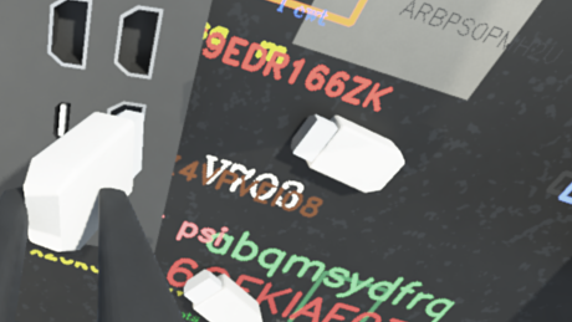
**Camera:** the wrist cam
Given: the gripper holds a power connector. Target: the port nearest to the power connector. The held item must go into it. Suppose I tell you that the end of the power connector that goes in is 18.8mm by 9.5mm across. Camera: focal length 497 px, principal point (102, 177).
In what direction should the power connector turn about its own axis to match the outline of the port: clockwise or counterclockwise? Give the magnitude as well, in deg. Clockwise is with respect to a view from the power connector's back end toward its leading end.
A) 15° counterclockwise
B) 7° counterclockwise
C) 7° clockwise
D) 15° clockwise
C

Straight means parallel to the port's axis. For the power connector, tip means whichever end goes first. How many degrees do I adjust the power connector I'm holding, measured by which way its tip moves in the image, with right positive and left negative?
-22°

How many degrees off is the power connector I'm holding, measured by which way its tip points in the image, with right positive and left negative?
22°

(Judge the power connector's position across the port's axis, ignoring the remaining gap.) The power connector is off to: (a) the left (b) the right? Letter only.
b

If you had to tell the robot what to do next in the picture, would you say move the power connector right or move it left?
I'd say move it left.

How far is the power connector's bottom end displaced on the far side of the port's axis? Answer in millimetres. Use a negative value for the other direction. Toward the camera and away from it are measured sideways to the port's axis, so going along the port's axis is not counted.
-4

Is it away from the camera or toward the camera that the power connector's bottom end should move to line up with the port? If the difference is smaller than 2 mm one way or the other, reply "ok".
away
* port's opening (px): (123, 131)
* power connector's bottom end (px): (128, 138)
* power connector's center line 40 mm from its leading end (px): (58, 204)
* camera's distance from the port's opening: 16.7 cm
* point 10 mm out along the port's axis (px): (121, 145)
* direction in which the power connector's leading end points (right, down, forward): [0.47, -0.46, 0.75]
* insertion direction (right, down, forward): [0.10, -0.52, 0.85]
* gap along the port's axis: 13 mm
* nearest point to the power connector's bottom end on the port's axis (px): (120, 150)
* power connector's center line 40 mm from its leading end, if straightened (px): (118, 215)
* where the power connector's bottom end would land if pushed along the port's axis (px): (130, 120)
